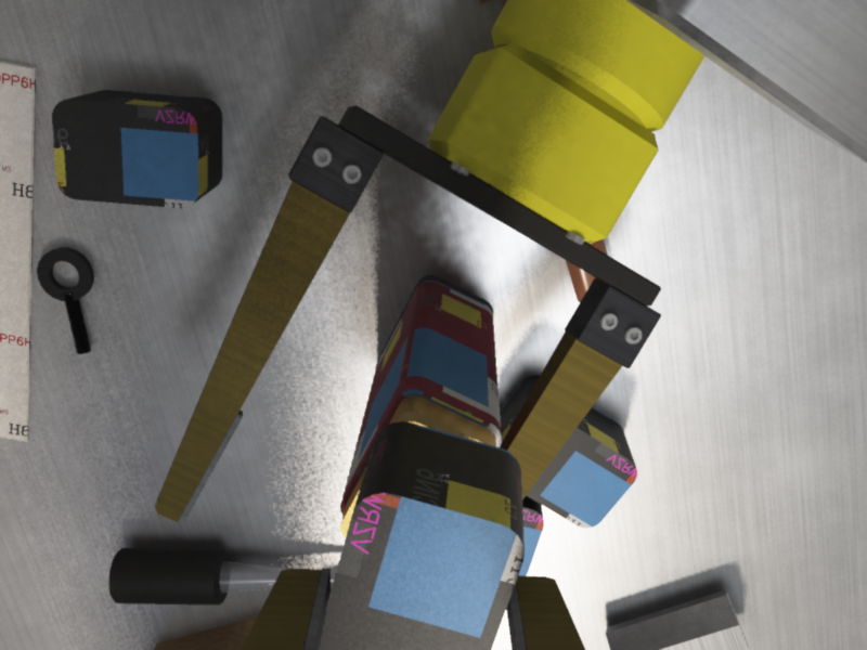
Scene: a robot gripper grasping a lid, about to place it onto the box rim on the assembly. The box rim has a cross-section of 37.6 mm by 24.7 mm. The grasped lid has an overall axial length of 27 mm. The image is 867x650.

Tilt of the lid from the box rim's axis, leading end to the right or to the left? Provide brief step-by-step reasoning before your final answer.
Leading end at (426, 526)
20 mm back along its center line: (417, 587)
If it were straight, that would be at (421, 589)
The difference has a component of 4.0 px to the left
At about 5.71 px/mm, that's 4.0 / 5.71 = 0.7 mm
Its tail end leans asin(0.7 / 20) = 2° that way, so its leading end points to the right
Answer: right
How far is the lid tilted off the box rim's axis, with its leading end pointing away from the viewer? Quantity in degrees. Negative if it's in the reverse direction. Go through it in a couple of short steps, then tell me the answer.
Leading end at (426, 526)
20 mm back along its center line: (417, 587)
If it were straight, that would be at (421, 589)
The difference has a component of 1.6 px toward the viewer
At about 4.79 px/mm, that's 1.6 / 4.79 = 0.3 mm
Its tail end leans asin(0.3 / 20) = 1° that way, so its leading end points away from the viewer
Answer: 1
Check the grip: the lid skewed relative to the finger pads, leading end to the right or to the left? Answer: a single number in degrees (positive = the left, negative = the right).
-4
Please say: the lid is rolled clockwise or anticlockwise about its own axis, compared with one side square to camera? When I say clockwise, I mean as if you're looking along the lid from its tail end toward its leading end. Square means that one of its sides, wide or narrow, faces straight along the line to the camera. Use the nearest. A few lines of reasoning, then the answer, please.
Across its leading end, its midline runs from (356, 506) to (497, 546)
Square to the camera, that would run from (354, 515) to (499, 537)
So it's rolled about 8° clockwise
Answer: clockwise
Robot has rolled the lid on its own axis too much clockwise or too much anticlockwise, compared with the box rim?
anticlockwise
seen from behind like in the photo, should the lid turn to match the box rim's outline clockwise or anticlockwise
clockwise
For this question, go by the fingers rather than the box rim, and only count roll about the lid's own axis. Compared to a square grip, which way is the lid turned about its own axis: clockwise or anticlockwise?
clockwise
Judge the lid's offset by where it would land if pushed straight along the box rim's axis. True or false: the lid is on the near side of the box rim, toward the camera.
True
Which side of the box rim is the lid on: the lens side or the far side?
the lens side
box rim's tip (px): (417, 494)
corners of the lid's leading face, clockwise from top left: (382, 413), (529, 455), (468, 630), (332, 592)
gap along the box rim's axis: 29.9 mm
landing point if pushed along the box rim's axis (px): (433, 454)
